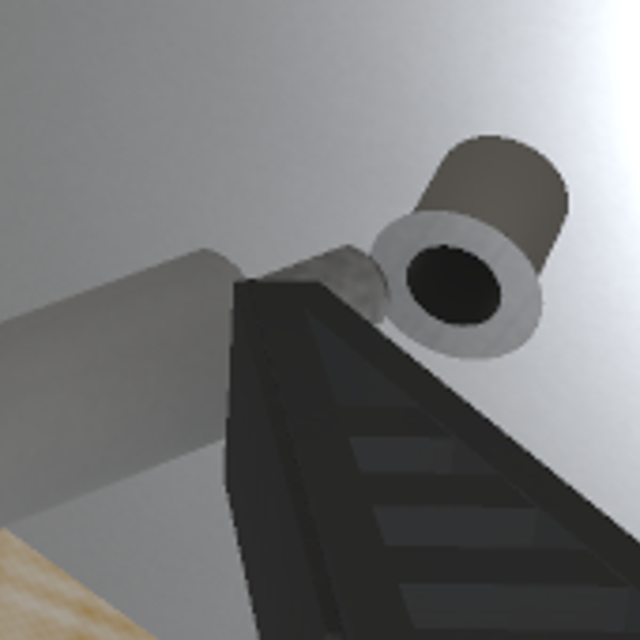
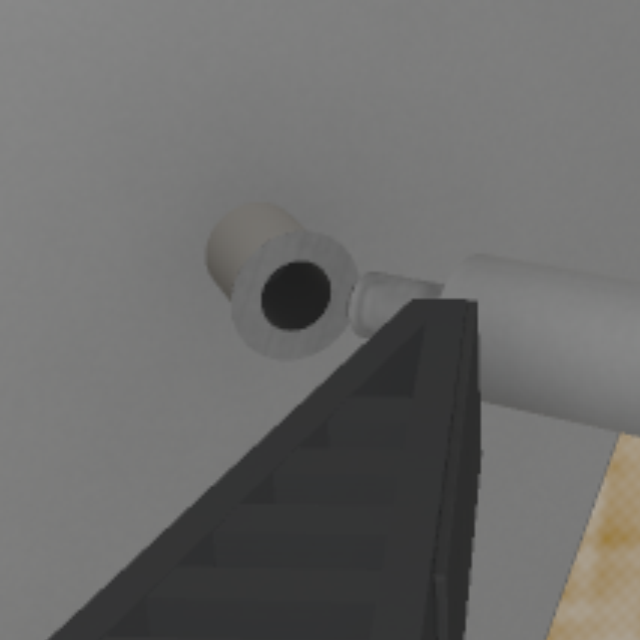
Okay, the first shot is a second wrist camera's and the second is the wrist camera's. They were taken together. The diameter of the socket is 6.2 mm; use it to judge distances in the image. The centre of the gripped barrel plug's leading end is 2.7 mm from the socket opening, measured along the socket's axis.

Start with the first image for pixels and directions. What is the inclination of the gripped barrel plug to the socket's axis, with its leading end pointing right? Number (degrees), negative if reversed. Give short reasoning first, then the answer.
Leading end at (370, 281)
20 mm back along its center line: (110, 381)
If it were straight, that would be at (264, 466)
The difference has a component of 180.6 px left
At about 17.15 px/mm, that's 180.6 / 17.15 = 10.5 mm
Its tail end leans asin(10.5 / 20) = 32° that way, so its leading end points right
So: 32
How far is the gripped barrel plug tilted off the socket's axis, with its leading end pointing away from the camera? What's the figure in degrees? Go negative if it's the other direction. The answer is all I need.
-13
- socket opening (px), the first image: (453, 285)
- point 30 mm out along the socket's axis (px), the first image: (300, 580)
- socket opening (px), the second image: (296, 296)
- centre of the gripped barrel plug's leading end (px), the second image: (360, 302)
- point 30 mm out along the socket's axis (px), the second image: (434, 447)
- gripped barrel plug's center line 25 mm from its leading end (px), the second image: (626, 355)
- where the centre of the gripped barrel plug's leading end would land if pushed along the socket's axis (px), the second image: (349, 291)
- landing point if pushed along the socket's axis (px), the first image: (383, 259)
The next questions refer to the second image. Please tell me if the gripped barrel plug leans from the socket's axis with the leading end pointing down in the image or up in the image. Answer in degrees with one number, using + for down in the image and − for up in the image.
3
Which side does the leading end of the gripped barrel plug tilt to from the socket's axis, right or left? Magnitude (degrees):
left, 34°
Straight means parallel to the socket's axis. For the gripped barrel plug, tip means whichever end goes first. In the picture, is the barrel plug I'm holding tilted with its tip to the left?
Yes
